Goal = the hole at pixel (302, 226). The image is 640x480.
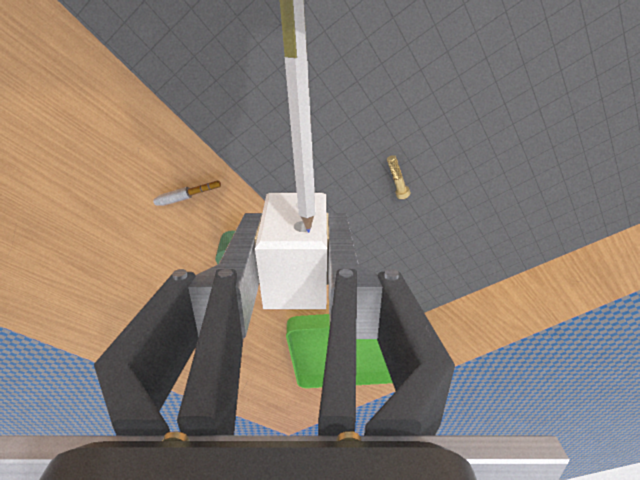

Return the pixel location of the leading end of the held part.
(308, 232)
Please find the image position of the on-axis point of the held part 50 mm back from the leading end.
(299, 105)
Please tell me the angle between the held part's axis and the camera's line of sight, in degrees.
53.0 degrees
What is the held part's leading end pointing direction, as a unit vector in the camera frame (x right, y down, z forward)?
[0.04, 0.79, 0.62]
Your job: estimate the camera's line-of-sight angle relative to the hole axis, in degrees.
53.8 degrees
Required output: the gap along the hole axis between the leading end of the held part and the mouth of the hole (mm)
1.4 mm
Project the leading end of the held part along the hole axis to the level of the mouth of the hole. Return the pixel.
(308, 235)
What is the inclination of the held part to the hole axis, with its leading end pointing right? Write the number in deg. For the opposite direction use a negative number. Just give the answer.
2.2
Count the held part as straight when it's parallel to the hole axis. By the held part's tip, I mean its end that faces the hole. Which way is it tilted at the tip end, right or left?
right
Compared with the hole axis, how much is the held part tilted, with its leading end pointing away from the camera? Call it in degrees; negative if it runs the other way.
-0.2
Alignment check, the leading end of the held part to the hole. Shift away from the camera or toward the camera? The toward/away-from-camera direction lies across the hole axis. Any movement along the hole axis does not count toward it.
Away
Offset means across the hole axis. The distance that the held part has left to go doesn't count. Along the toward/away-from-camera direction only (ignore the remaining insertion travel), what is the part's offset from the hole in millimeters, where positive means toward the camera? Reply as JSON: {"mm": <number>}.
{"mm": 6.2}
